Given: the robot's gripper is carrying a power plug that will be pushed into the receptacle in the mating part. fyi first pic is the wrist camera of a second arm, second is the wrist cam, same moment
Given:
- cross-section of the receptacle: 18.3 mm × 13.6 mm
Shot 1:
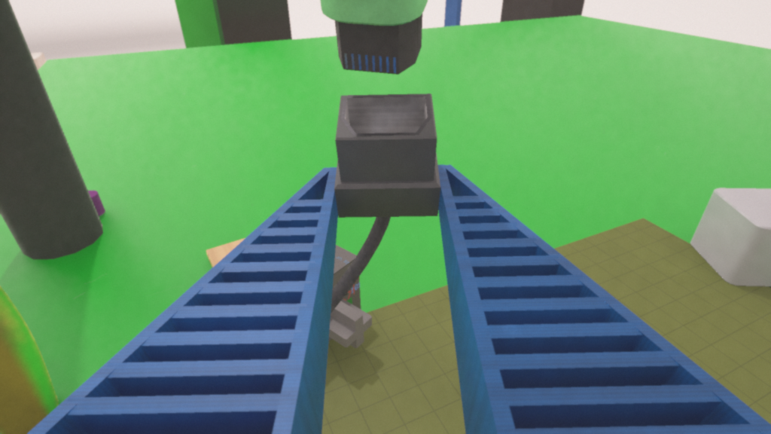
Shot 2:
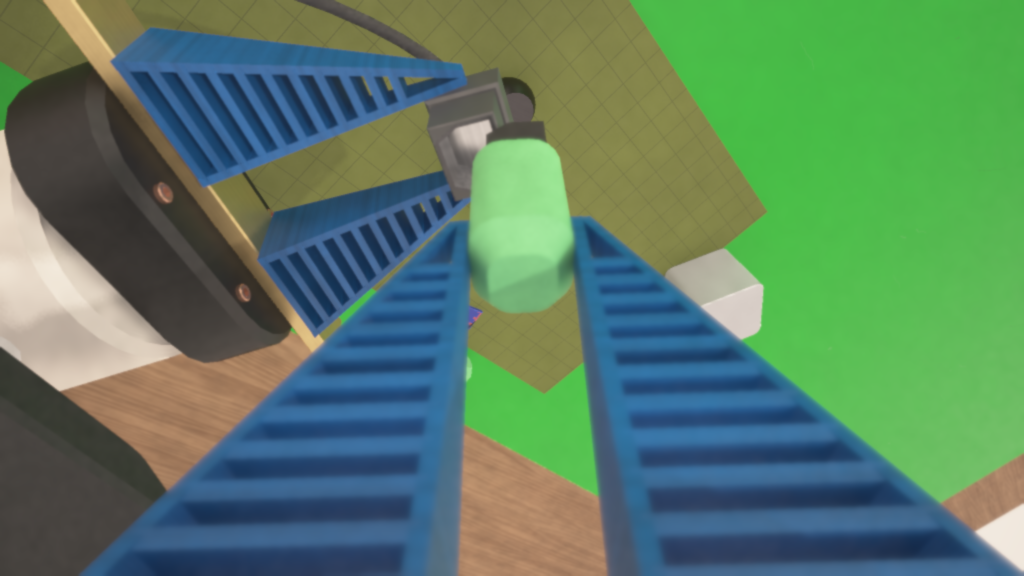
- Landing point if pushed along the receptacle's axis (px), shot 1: (378, 86)
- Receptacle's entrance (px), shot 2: (473, 159)
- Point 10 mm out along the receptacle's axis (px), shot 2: (471, 180)
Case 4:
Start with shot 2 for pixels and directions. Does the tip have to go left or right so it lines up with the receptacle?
Left
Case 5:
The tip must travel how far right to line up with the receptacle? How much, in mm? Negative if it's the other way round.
-10
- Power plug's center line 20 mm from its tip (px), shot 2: (518, 203)
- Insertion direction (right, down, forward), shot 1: [0.02, 0.67, 0.74]
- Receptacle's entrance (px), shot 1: (386, 114)
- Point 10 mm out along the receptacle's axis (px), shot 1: (385, 73)
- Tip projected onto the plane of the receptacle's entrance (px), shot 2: (515, 142)
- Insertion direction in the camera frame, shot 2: [-0.01, -0.66, 0.75]
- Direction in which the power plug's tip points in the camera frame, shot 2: [-0.02, -0.66, 0.75]
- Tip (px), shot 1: (377, 58)
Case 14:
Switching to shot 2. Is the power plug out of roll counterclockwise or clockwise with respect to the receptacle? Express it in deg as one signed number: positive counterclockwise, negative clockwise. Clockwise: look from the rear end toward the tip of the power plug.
-13
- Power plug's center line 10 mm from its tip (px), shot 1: (375, 13)
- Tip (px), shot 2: (515, 157)
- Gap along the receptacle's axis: 7 mm
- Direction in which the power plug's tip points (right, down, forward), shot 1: [0.03, 0.68, 0.73]
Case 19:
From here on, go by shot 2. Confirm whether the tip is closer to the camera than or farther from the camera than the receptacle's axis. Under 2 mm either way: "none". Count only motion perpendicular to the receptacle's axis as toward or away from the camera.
Closer
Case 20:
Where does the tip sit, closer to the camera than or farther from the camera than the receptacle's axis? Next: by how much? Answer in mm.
5 mm closer
